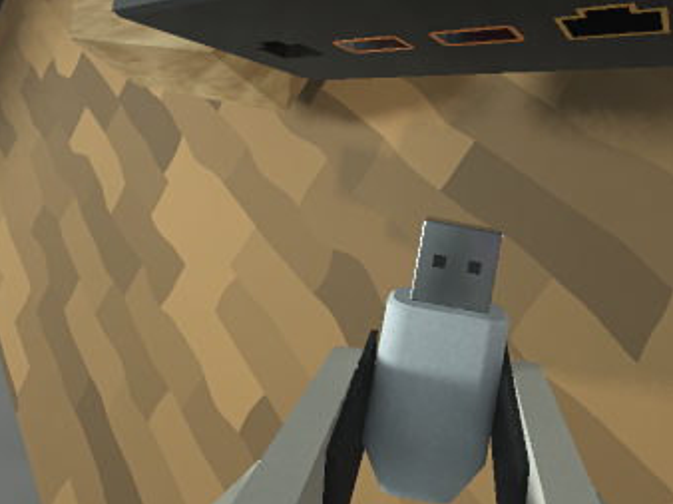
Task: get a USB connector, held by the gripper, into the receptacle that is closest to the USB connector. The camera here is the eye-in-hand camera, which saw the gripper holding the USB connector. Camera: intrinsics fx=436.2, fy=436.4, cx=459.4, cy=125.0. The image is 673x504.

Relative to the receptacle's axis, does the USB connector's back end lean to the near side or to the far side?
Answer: Far side
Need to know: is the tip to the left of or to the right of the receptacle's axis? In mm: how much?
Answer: 0.7 mm right
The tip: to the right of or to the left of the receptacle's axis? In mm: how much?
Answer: 0.7 mm right
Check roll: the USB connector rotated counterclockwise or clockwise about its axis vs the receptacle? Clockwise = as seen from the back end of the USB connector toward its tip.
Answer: Clockwise
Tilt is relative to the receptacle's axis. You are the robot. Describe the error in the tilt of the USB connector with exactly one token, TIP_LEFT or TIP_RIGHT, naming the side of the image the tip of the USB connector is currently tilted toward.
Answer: TIP_RIGHT
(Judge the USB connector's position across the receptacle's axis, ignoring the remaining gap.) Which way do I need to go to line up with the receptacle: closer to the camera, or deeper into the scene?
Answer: Closer to the camera.
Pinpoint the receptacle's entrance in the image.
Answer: [476, 36]
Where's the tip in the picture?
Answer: [463, 224]
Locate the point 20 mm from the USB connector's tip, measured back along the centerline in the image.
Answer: [440, 356]
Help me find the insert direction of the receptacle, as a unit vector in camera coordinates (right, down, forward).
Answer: [0.09, -0.99, 0.13]
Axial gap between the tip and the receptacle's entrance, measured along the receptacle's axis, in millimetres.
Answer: 28.6 mm
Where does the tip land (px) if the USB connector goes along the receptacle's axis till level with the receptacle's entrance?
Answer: [479, 46]
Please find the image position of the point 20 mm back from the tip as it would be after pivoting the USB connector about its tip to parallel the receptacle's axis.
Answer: [451, 360]
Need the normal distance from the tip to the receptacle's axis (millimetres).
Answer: 4.5
